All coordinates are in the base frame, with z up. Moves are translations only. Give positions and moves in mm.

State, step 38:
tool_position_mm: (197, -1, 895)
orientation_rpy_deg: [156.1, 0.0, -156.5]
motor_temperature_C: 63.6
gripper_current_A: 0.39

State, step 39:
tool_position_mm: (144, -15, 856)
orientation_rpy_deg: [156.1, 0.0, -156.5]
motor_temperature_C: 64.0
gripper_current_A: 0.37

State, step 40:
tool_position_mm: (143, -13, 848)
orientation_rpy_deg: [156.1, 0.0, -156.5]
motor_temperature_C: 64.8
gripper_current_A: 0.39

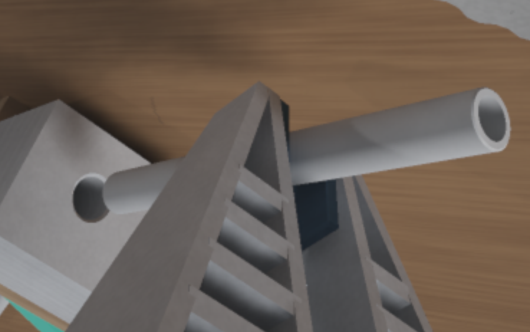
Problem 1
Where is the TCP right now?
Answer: (143, -13, 848)
